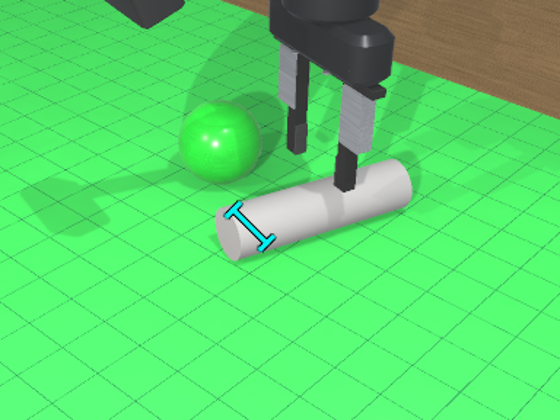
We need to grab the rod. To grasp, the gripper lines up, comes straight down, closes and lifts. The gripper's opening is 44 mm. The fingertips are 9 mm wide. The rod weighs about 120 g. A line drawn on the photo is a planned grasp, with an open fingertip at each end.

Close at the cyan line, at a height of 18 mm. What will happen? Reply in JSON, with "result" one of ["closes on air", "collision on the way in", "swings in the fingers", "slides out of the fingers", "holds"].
{"result": "holds"}
